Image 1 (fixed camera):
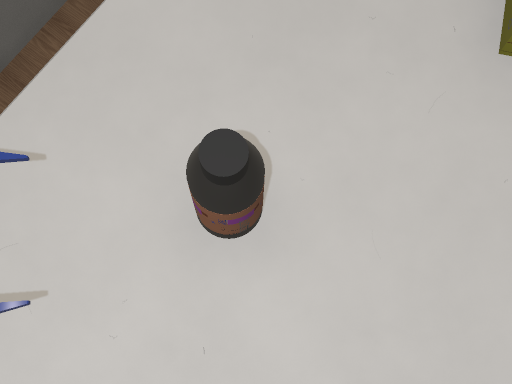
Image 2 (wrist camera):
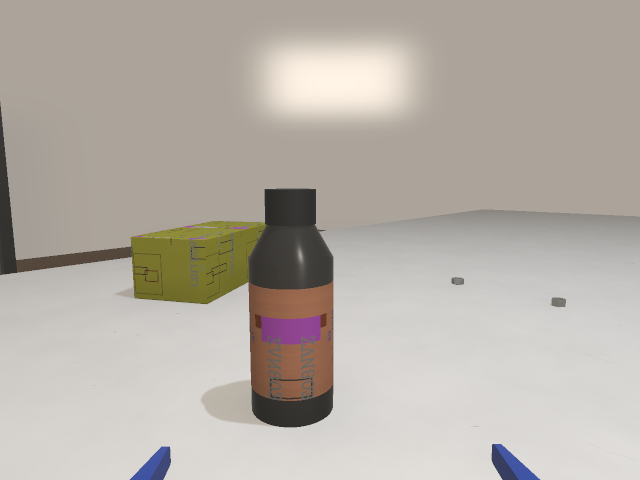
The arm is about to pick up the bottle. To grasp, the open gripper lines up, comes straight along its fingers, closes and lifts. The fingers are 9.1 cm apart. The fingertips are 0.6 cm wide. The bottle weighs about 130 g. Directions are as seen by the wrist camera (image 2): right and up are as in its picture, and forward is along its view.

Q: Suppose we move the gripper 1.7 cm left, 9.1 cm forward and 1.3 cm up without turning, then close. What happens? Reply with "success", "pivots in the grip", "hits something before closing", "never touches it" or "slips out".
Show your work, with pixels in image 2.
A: Open fingertips: (198, 336) and (384, 335)
Their height above the table: 5.4 cm
Way in: clear.
Between the pads: nothing. They close 1.0 cm short of it.
Answer: never touches it

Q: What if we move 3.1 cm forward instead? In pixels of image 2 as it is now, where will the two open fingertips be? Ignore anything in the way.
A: (200, 411) and (457, 409)
